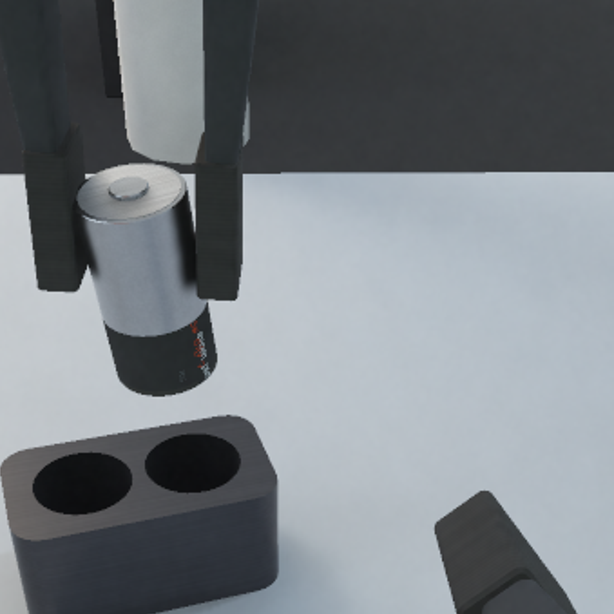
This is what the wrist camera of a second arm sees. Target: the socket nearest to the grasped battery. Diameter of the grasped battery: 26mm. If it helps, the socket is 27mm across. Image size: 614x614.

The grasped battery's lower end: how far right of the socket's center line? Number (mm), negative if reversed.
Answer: -4.7

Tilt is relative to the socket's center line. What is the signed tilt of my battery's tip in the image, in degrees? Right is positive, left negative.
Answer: 6°

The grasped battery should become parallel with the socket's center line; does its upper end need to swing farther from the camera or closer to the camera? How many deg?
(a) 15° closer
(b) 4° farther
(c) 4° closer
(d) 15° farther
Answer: b

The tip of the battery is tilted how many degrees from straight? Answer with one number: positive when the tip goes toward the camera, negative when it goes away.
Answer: -4°

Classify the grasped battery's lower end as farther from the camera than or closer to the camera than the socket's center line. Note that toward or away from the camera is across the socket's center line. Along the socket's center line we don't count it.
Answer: Closer
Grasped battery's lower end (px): (167, 364)
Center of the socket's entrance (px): (192, 462)
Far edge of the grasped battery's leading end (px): (165, 334)
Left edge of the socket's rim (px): (144, 465)
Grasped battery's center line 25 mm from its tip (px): (149, 283)
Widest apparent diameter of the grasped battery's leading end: 102 px
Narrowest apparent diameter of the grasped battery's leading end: 62 px
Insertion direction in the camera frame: [-0.04, 0.77, 0.64]
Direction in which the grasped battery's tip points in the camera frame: [0.05, 0.70, 0.71]
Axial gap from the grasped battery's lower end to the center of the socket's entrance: 36.5 mm
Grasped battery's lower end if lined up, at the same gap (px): (184, 353)
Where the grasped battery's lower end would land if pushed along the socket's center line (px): (176, 474)
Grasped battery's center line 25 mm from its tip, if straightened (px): (160, 278)
